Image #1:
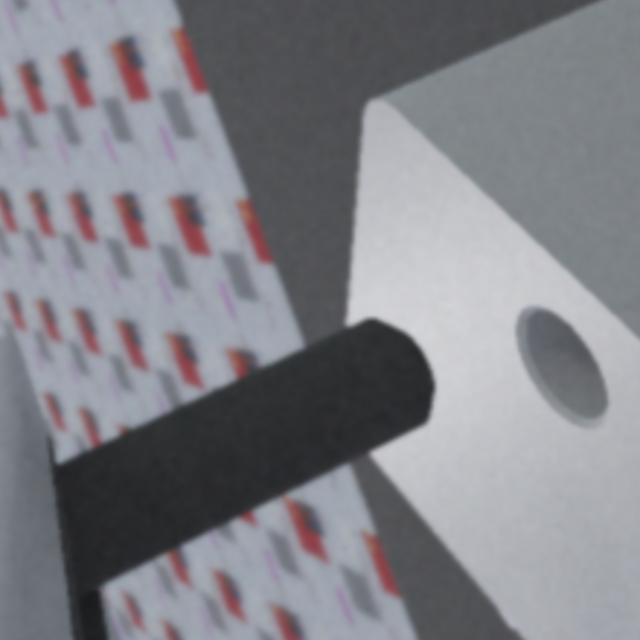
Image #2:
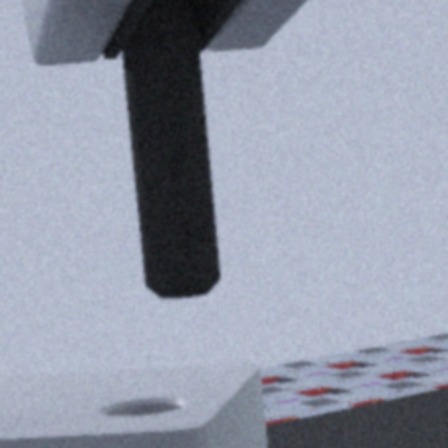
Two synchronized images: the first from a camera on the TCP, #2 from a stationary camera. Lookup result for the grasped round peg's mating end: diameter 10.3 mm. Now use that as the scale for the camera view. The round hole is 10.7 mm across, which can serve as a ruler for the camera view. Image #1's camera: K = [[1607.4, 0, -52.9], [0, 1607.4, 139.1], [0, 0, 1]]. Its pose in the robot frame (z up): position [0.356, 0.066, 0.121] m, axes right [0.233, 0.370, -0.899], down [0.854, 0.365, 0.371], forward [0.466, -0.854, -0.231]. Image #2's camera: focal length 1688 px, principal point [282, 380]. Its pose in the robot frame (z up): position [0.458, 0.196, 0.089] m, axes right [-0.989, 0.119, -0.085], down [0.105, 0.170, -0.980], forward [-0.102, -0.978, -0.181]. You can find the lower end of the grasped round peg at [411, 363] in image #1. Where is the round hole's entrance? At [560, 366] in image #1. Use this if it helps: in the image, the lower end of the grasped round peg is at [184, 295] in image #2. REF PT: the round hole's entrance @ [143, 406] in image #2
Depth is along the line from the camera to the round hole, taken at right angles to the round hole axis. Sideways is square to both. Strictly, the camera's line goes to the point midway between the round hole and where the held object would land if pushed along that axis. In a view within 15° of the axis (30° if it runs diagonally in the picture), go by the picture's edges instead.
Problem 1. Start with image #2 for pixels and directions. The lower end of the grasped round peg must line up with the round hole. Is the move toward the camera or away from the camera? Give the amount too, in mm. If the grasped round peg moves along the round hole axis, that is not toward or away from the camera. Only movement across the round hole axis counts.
1.4 mm toward

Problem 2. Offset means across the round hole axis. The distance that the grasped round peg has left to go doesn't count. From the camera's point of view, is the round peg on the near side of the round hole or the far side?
The far side.

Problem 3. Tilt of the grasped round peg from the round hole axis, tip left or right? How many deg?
0.0°
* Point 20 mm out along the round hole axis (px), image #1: [373, 460]
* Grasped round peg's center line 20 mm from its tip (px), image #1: [211, 460]
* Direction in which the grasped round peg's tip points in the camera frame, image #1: [0.90, -0.37, 0.23]
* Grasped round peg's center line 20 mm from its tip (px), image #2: [169, 145]
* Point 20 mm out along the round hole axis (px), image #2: [128, 259]
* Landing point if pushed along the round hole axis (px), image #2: [194, 399]
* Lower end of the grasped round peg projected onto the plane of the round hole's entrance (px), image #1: [546, 297]

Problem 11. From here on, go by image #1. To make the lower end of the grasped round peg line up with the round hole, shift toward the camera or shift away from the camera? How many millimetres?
4.0 mm away

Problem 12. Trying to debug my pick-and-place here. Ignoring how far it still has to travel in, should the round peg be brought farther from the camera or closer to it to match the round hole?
Farther

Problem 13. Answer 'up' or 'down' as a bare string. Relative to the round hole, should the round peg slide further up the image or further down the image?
down

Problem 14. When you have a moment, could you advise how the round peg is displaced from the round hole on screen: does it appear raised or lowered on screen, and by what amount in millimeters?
Raised, 5.8 mm
